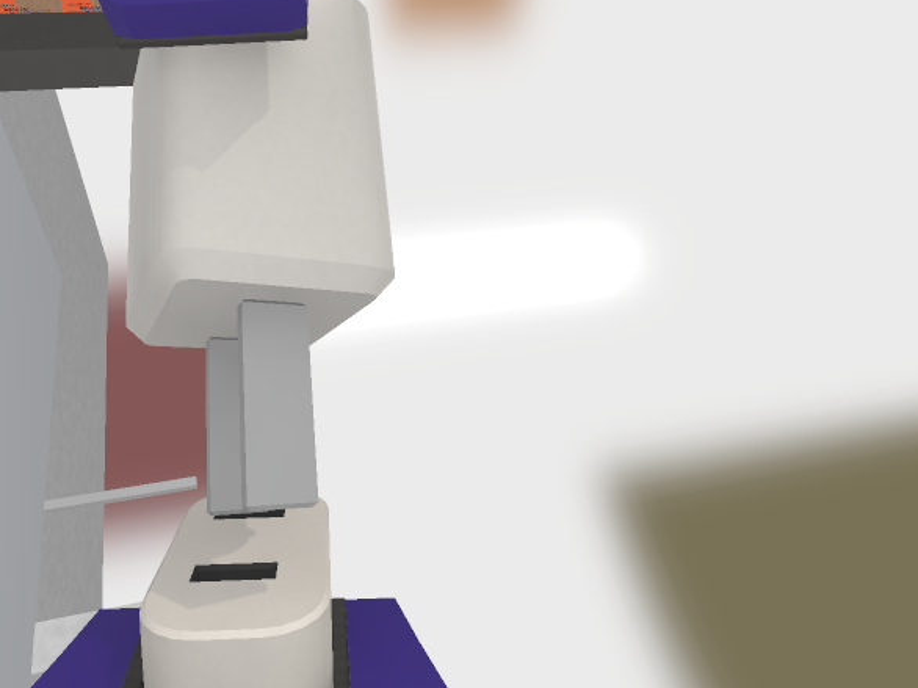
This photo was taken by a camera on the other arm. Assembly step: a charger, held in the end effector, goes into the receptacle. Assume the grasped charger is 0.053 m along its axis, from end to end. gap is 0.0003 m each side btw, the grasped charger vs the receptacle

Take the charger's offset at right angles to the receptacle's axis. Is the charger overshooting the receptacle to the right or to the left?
right
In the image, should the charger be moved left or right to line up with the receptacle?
Left
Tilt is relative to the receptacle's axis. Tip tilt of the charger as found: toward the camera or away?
As found, the tip is tilted 25° toward the camera.
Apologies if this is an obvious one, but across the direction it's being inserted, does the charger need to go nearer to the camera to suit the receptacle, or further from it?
further
